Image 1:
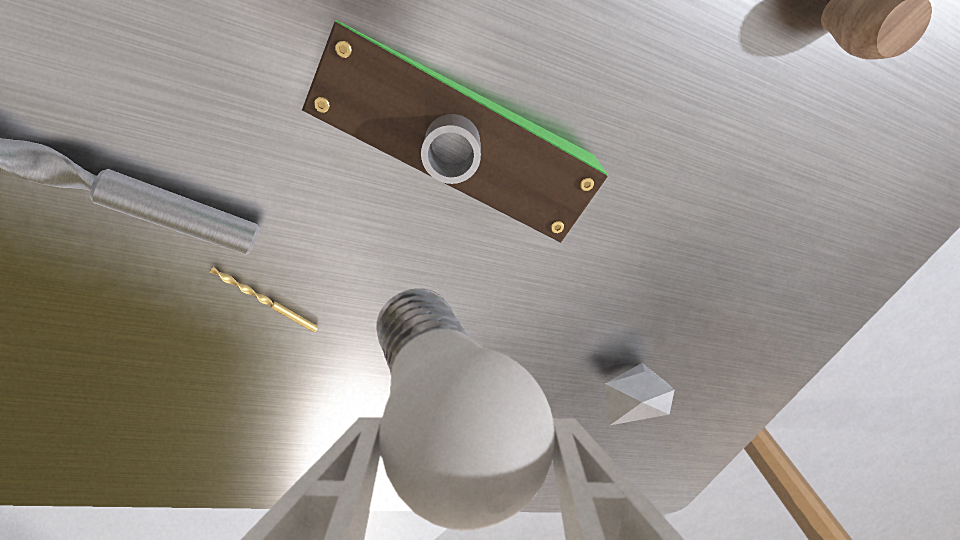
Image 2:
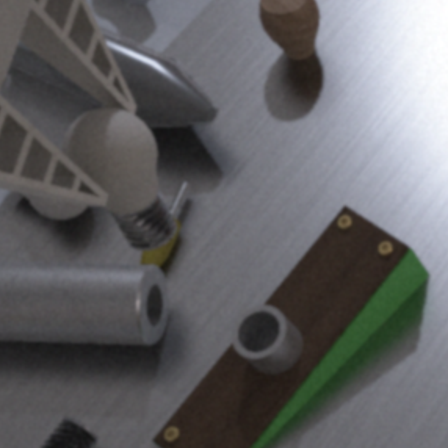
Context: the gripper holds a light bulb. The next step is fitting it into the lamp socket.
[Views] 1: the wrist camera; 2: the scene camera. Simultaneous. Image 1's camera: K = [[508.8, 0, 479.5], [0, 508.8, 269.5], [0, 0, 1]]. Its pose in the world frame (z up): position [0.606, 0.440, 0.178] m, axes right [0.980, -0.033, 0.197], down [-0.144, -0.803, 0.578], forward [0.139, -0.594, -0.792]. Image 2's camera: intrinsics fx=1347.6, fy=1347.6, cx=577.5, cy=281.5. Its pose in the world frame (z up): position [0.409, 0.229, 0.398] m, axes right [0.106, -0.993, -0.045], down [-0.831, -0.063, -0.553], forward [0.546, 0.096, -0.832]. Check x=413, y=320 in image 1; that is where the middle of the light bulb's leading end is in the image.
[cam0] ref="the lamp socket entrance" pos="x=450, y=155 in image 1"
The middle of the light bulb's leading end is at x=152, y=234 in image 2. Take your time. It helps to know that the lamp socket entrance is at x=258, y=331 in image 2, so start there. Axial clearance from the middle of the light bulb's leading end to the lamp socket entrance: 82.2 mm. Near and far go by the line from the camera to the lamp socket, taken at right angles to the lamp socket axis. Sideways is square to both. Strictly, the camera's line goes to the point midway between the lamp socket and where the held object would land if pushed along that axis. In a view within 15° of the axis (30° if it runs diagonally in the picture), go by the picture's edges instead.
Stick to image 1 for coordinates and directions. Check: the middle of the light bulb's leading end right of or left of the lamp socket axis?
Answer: Left

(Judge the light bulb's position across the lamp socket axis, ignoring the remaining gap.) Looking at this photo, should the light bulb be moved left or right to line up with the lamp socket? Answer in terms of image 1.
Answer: It should be moved right.

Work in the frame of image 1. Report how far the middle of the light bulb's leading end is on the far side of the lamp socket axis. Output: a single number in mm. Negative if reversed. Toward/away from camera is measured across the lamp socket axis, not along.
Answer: 5.0

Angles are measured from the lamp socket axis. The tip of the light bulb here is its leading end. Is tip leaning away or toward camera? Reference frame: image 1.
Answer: away

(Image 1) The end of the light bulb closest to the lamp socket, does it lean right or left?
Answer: It leans left.

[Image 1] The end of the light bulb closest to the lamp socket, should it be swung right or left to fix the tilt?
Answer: It should be swung right.

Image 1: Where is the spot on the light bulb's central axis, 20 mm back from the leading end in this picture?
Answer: x=447, y=391

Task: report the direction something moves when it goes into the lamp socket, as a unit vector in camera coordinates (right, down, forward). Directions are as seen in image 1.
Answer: [-0.01, -0.50, 0.87]

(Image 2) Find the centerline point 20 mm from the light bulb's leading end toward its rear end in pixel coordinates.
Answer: x=123, y=178

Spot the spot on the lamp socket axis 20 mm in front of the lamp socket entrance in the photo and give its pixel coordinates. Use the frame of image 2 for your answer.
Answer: x=234, y=308

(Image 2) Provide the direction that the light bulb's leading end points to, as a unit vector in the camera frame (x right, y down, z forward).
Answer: [0.15, 0.69, 0.71]

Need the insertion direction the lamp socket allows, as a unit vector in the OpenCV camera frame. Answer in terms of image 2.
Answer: [0.17, 0.40, 0.90]

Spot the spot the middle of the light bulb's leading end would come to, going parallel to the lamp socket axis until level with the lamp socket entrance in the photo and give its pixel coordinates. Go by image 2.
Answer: x=268, y=343

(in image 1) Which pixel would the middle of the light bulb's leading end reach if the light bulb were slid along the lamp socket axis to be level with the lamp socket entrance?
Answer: x=439, y=169
